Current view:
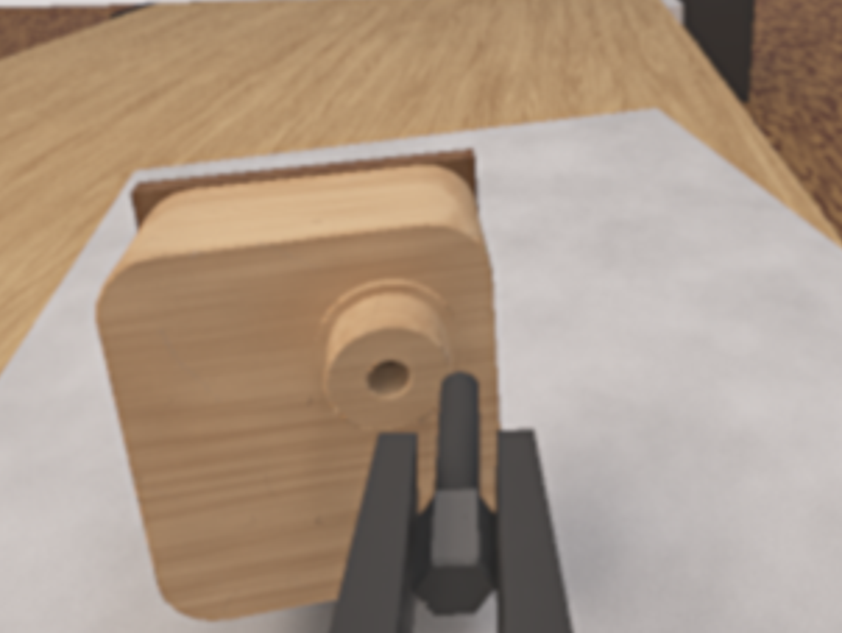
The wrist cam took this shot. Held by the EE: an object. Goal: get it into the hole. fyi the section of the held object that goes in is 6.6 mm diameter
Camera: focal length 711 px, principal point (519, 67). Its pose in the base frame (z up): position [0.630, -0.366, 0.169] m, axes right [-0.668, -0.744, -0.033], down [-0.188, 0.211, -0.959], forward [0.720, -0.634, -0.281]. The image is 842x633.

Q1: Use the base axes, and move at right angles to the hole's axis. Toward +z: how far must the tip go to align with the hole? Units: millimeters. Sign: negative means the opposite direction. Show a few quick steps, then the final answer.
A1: Move to the right ≈ -11.5 mm, along [-0.52, -0.85, -0.01]
Move further from the camera ≈ -1.9 mm, along [0.00, 0.01, -1.00]
z: -11.5 × -0.01 + -1.9 × -1.0 = 2.0 mm
=> 2.0

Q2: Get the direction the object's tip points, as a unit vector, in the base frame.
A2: [0.78, -0.62, 0.03]

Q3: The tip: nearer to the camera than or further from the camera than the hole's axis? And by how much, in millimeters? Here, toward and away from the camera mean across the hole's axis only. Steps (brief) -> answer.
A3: Tip at (459, 387), hole at (388, 379)
Gap along the axis ≈ 2.0 mm
Pushed straight in, it lands at (458, 379)
Its miss has a component of 9.8 px further from the camera
Scale that way ≈ 5.05 px/mm
Offset = 9.8 / 5.05 = 1.9 mm
=> Further, 1.9 mm

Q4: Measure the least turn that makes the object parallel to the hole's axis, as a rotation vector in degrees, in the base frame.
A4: [1, 2, 7]

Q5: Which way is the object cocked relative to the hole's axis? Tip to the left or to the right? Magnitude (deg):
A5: Right, 7°

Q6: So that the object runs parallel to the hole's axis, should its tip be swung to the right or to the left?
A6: Left

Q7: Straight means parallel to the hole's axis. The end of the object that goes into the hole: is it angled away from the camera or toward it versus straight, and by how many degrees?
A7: Toward the camera, 2°

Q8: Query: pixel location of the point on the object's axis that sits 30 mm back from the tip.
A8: (455, 564)

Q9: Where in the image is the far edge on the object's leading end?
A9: (460, 403)

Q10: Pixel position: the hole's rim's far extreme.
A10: (390, 397)

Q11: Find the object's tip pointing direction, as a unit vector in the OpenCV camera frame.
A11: [-0.06, -0.31, 0.95]

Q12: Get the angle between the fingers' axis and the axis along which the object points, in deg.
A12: 0°

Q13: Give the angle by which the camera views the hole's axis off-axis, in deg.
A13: 39°
